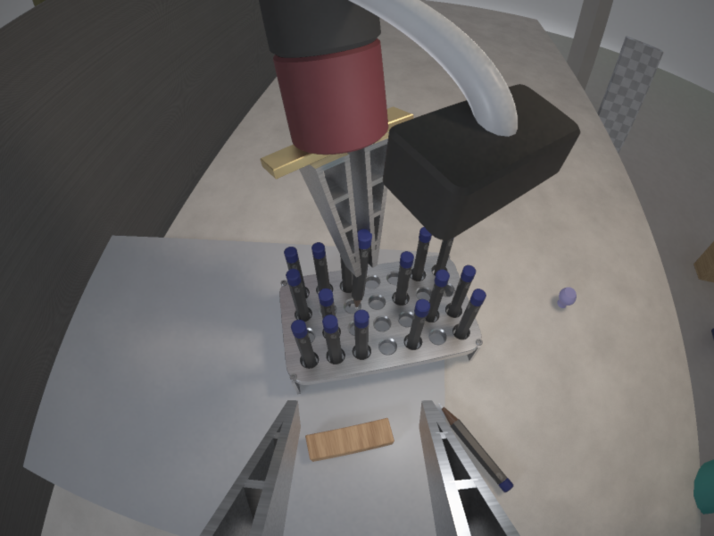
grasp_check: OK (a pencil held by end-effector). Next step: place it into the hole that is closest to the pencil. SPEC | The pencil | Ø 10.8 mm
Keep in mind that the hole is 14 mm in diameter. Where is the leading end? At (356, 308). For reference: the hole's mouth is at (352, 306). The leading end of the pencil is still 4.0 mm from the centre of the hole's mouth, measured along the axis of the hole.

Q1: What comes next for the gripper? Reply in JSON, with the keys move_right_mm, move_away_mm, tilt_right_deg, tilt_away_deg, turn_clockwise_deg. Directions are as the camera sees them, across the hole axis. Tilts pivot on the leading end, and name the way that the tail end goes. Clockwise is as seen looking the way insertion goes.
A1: {"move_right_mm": -3.4, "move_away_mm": 5.2, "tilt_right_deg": -4, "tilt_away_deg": 1, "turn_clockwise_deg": 0}

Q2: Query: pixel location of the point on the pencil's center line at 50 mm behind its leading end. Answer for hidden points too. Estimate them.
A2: (359, 278)

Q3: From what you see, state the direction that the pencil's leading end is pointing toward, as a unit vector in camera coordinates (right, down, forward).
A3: [-0.06, 0.57, 0.82]

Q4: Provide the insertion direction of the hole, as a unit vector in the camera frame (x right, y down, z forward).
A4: [0.01, 0.59, 0.81]

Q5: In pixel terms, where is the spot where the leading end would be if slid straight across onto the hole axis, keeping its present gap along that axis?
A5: (352, 303)

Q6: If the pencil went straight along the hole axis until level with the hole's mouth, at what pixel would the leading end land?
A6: (356, 311)
